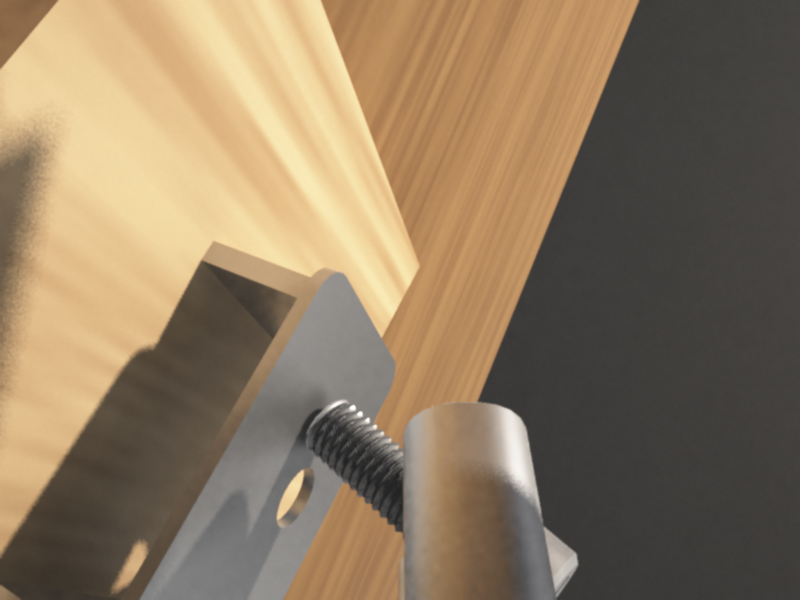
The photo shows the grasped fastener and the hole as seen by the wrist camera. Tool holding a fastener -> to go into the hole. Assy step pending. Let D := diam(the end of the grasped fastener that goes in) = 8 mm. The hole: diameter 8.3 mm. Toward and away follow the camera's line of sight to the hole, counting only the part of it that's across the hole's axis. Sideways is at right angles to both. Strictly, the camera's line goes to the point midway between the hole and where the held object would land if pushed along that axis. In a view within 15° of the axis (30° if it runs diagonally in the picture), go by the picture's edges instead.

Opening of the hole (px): [296, 497]
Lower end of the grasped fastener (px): [326, 422]
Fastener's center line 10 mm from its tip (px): [382, 473]
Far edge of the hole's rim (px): [307, 501]
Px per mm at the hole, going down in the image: 8.0
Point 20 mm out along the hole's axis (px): [432, 567]
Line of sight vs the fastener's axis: 66°
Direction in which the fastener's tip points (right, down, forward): [-0.72, -0.54, 0.43]
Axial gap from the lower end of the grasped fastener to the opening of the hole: 1.1 mm
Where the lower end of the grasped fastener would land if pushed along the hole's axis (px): [319, 419]

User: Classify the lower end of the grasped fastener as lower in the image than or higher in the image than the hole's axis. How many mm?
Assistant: Higher, 10.1 mm

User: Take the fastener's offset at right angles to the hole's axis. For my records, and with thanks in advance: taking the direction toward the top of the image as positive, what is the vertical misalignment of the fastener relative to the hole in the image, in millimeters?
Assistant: +10.1 mm

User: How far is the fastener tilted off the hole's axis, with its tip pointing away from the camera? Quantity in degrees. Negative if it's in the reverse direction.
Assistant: 1

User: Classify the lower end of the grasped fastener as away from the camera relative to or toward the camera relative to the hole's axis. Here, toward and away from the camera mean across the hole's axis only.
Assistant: Toward

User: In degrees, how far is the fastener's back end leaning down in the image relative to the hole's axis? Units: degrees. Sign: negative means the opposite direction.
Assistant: 15
